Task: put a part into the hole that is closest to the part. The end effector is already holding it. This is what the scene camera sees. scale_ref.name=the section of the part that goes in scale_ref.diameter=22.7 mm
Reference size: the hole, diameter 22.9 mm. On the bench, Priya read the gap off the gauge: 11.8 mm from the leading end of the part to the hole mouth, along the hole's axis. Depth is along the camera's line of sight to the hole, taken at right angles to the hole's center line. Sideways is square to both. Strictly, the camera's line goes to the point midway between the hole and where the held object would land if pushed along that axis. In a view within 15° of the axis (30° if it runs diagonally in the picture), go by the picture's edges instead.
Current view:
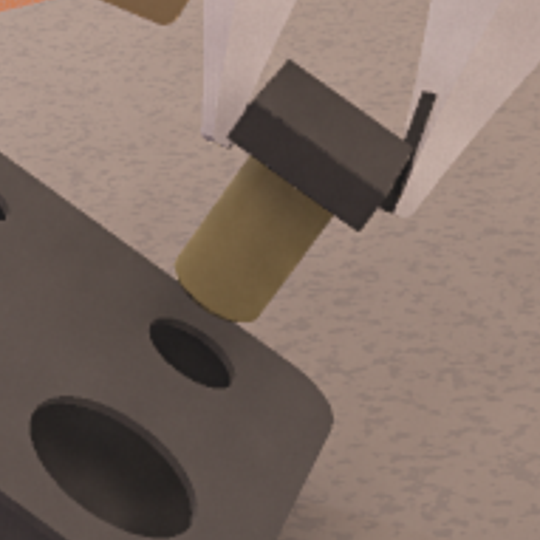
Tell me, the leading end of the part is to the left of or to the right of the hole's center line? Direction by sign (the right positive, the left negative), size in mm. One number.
-4.1

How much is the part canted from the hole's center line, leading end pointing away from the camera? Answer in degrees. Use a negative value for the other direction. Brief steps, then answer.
If it were straight, the part would be seen about 64° from end-on
It's seen about 64° from end-on
Its rear end leans 64 - 64 = 0°
Final answer: 0

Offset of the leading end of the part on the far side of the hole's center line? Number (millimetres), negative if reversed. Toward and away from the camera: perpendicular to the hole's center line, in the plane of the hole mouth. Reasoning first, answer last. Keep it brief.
Leading end at (212, 294), hole at (192, 352)
Gap along the axis ≈ 11.8 mm
Pushed straight in, it lands at (185, 331)
Its miss has a component of 12.5 px further from the camera
Scale that way ≈ 2.02 px/mm
Offset = 12.5 / 2.02 = 6.2 mm
Final answer: +6.2
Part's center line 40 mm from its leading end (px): (310, 159)
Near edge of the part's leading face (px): (201, 308)
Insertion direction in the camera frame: [-0.51, 0.74, 0.44]
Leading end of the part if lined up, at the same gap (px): (220, 314)
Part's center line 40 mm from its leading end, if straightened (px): (310, 159)
